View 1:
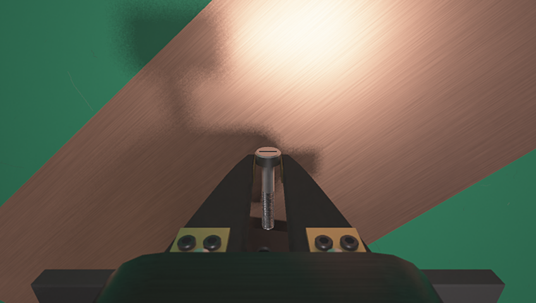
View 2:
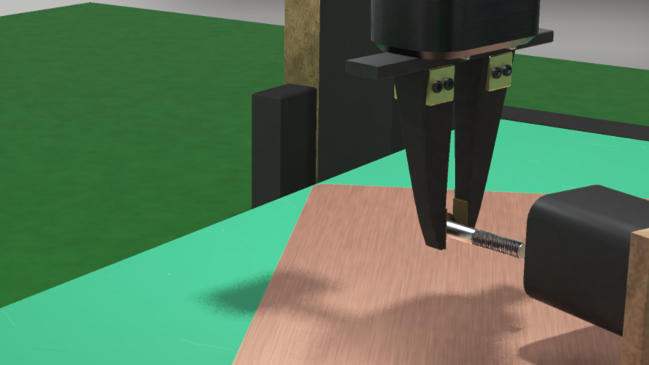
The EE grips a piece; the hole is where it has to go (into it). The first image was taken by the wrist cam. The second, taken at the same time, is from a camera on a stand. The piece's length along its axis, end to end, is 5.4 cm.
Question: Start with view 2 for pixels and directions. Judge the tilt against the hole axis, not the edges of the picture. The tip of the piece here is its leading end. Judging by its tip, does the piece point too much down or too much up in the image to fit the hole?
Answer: up

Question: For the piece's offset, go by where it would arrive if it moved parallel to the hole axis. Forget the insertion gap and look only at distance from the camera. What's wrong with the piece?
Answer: Too far from the camera.

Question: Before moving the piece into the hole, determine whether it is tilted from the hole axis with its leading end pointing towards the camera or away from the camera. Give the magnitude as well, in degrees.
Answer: away, 9 degrees

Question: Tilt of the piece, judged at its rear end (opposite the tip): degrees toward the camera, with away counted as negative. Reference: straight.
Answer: 9°
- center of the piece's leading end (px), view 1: [268, 226]
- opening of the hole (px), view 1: [264, 252]
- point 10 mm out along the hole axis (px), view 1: [267, 240]
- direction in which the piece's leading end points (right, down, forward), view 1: [0.00, 0.92, 0.40]
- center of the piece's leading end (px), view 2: [523, 251]
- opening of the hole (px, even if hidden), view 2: [546, 239]
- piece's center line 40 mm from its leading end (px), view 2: [457, 231]
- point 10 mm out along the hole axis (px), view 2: [531, 234]
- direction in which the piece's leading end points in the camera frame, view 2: [0.71, 0.21, -0.68]
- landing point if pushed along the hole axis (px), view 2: [544, 259]
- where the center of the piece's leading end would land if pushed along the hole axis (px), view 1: [264, 242]
